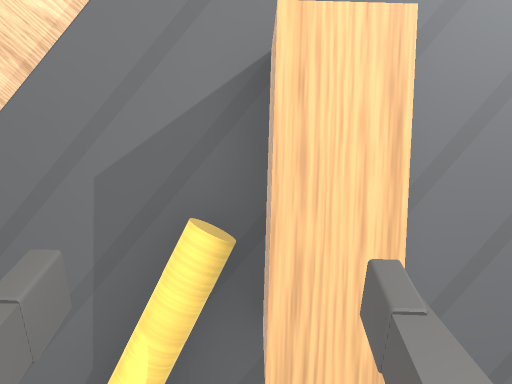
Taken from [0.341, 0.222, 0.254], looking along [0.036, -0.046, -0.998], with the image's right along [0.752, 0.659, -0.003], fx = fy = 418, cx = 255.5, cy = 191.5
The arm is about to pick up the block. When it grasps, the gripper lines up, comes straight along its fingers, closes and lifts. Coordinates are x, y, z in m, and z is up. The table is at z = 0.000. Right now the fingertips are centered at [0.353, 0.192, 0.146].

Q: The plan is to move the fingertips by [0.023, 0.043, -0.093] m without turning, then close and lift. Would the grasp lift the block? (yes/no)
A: yes
